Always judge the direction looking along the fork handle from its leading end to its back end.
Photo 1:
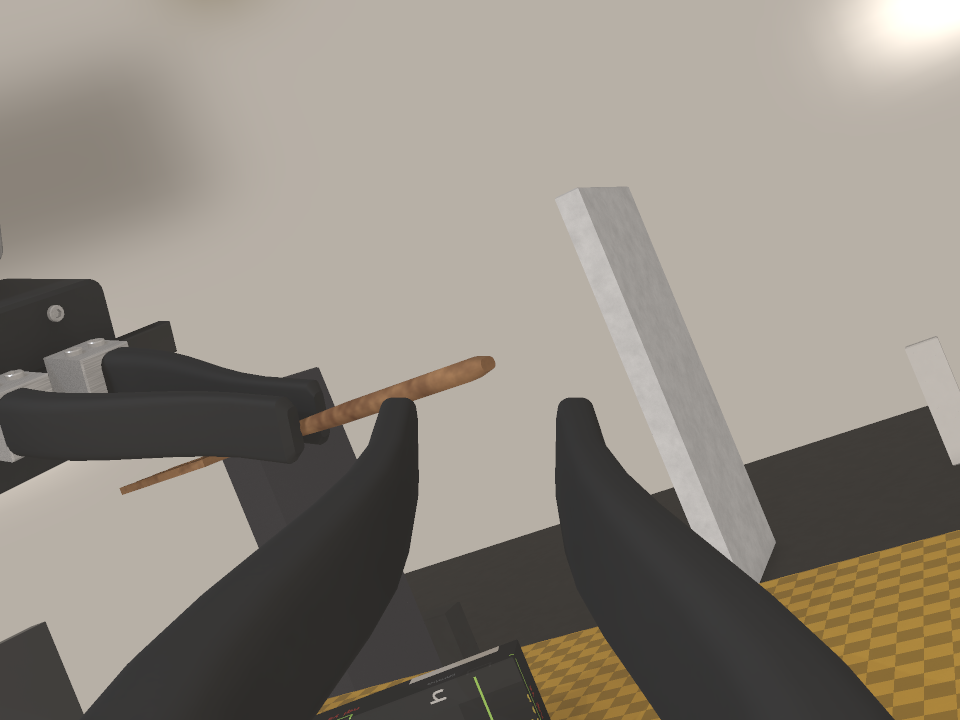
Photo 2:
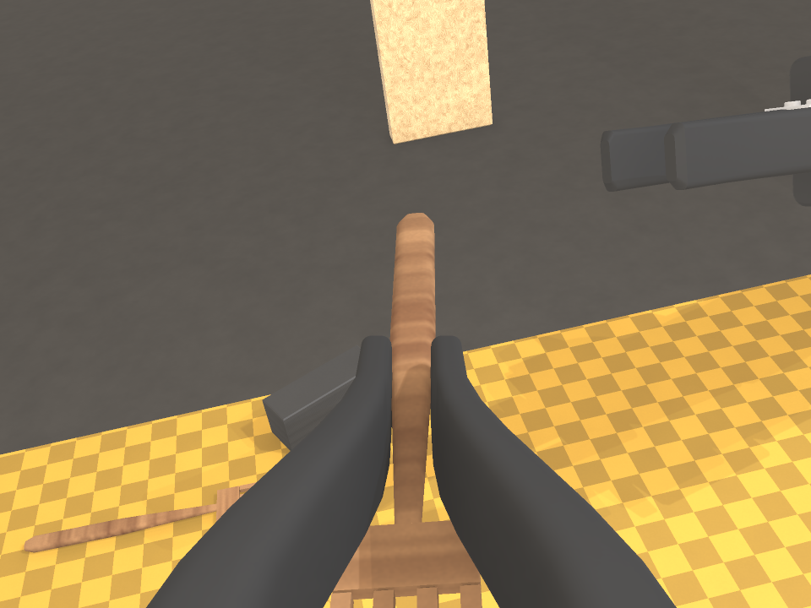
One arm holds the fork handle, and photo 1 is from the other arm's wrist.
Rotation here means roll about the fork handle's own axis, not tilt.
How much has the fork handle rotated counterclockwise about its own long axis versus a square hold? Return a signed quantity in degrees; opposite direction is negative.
-7
